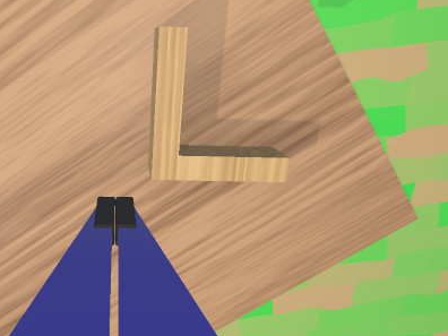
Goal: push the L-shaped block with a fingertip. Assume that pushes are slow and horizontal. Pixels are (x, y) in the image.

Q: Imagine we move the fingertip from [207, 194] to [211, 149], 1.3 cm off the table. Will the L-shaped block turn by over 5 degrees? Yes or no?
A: Yes
